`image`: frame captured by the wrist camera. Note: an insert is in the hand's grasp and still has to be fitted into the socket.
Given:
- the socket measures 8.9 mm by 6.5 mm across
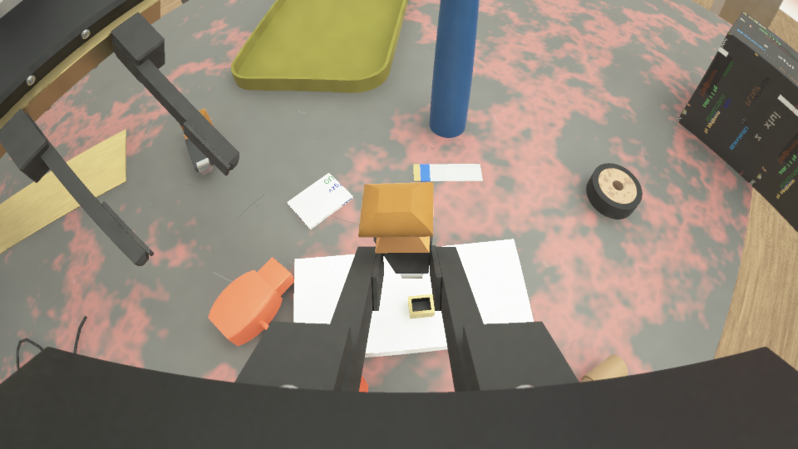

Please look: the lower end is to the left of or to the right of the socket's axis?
Left
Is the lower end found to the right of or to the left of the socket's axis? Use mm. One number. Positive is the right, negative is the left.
-4.4
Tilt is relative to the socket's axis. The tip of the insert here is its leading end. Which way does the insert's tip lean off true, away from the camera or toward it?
Away
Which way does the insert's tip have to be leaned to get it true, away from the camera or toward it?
Toward
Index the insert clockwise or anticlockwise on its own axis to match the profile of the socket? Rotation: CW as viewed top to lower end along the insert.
Anticlockwise
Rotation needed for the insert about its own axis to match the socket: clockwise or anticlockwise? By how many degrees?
Anticlockwise, 9°
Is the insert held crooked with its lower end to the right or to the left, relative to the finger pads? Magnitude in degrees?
Right, 6°
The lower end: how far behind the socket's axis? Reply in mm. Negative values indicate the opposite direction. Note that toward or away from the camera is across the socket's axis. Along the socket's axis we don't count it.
+3.8
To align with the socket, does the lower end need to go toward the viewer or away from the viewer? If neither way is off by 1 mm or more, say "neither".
Toward
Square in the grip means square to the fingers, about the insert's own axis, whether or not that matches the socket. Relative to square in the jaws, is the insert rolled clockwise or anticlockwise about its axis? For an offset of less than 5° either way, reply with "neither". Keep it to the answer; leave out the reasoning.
neither
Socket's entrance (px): (421,304)
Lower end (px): (413,274)
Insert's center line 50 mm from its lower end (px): (397,211)
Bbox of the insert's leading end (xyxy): [406, 269, 420, 278]
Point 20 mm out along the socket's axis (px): (422,288)
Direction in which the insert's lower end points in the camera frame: [0.11, 0.50, 0.86]
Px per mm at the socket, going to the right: 2.1
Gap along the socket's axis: 26.2 mm
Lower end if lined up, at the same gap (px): (423,283)
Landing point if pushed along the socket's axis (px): (412,296)
